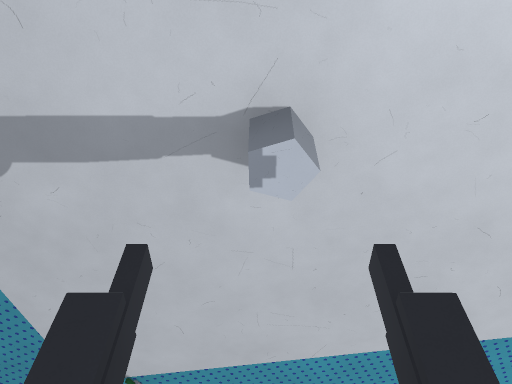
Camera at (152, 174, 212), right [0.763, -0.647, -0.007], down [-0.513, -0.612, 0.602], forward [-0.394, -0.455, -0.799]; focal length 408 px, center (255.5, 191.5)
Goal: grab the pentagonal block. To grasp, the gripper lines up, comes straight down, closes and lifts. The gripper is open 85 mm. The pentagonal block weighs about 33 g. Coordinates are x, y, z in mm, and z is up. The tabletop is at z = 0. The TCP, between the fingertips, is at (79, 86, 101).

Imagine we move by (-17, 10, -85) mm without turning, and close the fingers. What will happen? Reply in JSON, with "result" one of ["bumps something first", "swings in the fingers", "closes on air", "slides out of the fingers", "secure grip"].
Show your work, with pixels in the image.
Open fingertips: (150, 148) and (302, 148)
Their height above the table: 15 mm
Way in: a finger hits the pentagonal block at (320, 170).
Answer: {"result": "bumps something first"}
